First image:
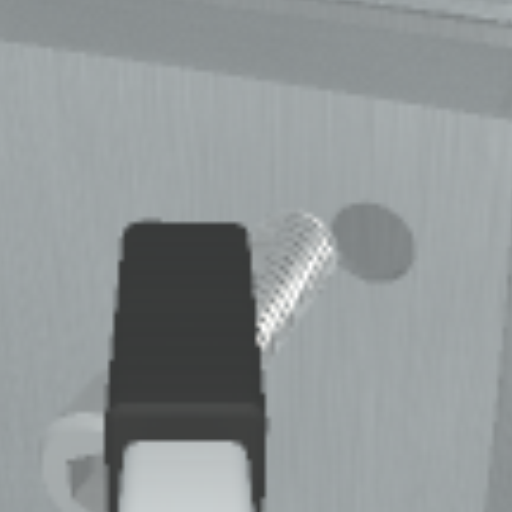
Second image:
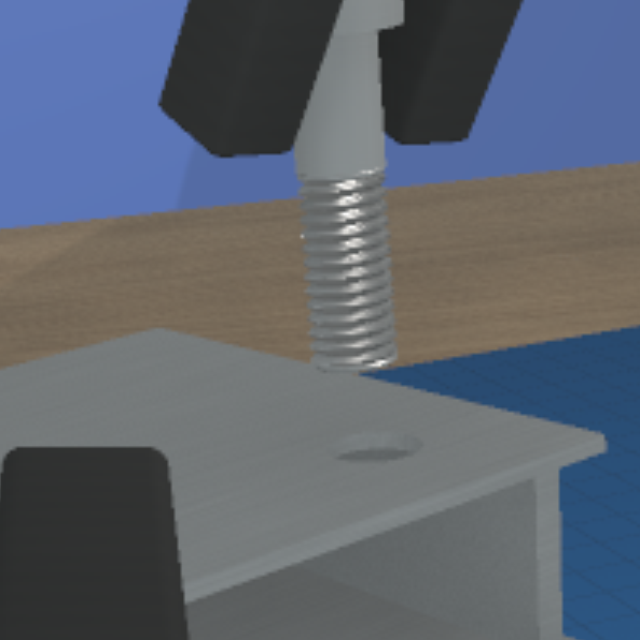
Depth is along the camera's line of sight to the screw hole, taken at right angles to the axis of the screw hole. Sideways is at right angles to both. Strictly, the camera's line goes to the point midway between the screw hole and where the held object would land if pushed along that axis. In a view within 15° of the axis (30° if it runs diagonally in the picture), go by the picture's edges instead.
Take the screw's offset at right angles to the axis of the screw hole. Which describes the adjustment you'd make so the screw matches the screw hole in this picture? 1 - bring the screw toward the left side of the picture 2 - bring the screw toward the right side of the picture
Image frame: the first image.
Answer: 2
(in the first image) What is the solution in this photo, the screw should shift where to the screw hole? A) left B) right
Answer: B
